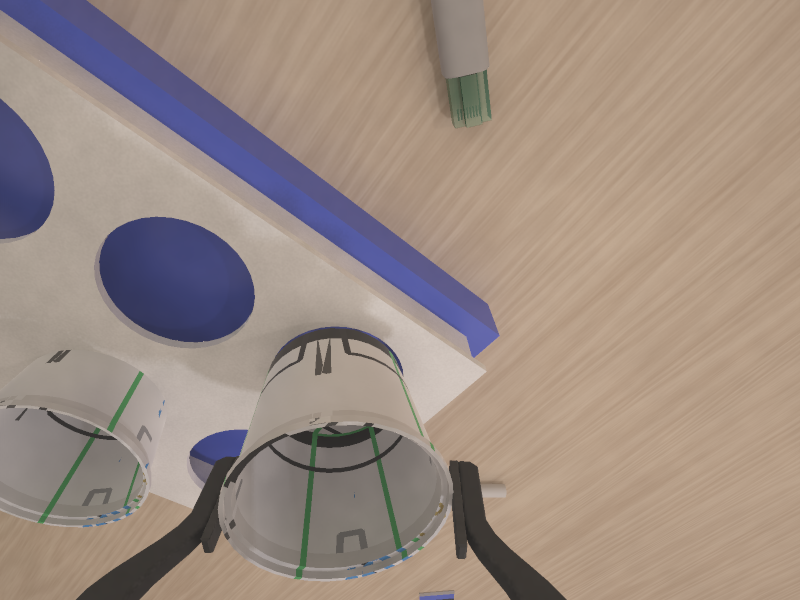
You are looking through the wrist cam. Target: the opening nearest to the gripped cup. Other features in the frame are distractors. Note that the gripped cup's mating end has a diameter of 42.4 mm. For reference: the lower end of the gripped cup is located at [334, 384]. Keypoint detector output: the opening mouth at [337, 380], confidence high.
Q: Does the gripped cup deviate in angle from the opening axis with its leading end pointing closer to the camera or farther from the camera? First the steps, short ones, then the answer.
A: Leading end at [334, 384]
30 mm back along its center line: [337, 454]
If it were straight, that would be at [328, 461]
The difference has a component of 6.3 px closer to the camera
At about 2.49 px/mm, that's 6.3 / 2.49 = 2.5 mm
Its back end leans asin(2.5 / 30) = 5° that way, so its leading end points farther from the camera
Answer: farther
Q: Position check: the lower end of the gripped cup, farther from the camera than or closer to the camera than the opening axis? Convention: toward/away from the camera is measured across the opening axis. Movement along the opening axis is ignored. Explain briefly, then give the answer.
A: Leading end at [334, 384], opening at [337, 380]
Gap along the axis ≈ 8.7 mm
Pushed straight in, it lands at [336, 366]
Its miss has a component of 13.2 px closer to the camera
Scale that way ≈ 2.25 px/mm
Offset = 13.2 / 2.25 = 5.9 mm
Answer: closer
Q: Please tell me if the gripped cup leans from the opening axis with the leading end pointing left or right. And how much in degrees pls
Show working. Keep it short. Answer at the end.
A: Leading end at [334, 384]
30 mm back along its center line: [337, 454]
If it were straight, that would be at [328, 461]
The difference has a component of 8.6 px right
At about 3.76 px/mm, that's 8.6 / 3.76 = 2.3 mm
Its back end leans asin(2.3 / 30) = 4° that way, so its leading end points left
Answer: left, 4°
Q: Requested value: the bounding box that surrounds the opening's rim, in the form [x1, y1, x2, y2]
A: [270, 326, 403, 426]
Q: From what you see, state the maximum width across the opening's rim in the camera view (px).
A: 133 px
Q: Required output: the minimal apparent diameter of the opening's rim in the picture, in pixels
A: 99 px
